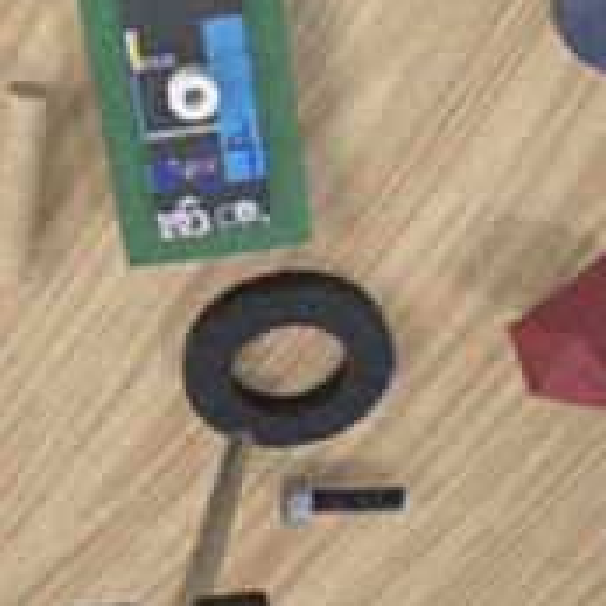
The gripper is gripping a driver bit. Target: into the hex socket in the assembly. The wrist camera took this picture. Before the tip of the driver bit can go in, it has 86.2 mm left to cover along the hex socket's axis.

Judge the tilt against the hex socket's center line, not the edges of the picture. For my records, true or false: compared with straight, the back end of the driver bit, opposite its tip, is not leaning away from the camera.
True

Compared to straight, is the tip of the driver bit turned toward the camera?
No

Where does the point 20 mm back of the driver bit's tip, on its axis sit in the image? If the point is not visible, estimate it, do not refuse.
[218, 513]

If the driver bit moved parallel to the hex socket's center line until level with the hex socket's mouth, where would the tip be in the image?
[210, 183]

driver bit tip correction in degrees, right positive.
-11

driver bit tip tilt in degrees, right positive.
11

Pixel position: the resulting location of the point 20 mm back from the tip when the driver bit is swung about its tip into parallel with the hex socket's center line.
[250, 528]

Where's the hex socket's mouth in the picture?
[194, 98]

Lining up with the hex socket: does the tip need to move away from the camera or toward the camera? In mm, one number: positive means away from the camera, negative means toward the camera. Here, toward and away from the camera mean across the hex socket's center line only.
-21.2

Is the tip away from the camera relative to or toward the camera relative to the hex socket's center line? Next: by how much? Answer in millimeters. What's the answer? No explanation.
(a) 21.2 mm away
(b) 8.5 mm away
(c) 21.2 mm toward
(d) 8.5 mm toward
a

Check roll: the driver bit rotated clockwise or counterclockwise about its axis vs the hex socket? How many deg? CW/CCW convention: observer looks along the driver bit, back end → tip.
Unclear from this view: probably between 23° clockwise and 21° counterclockwise. I'd look again from closer, or from another side.

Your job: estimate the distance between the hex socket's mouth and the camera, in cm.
24.3 cm

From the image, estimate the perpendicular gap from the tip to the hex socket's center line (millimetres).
21.2
